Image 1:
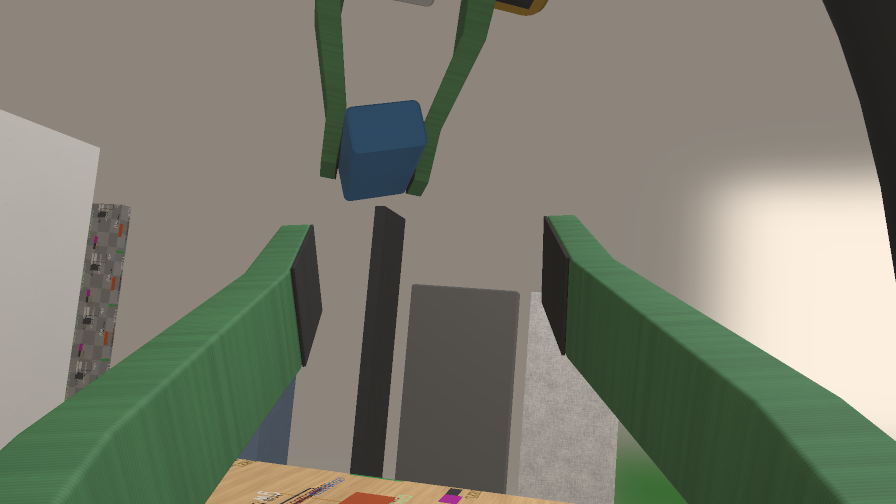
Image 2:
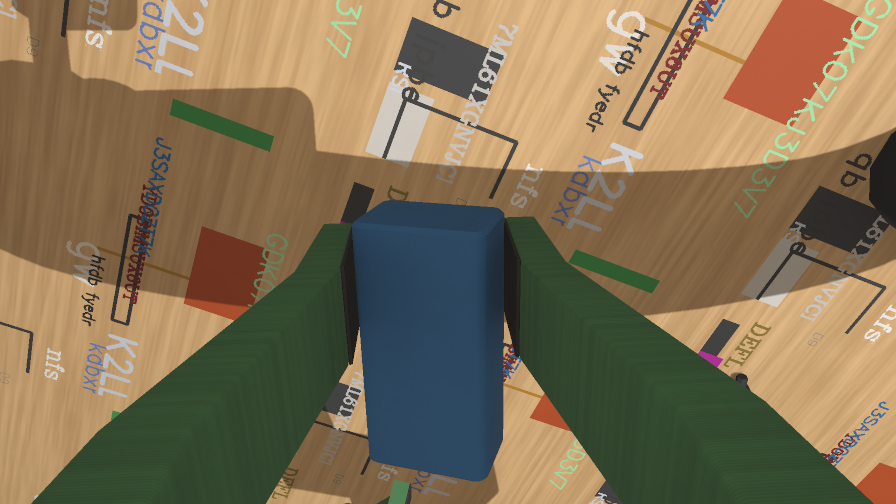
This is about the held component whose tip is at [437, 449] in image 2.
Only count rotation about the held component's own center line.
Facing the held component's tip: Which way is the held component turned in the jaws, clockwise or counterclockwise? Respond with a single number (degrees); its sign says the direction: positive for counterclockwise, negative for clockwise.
20
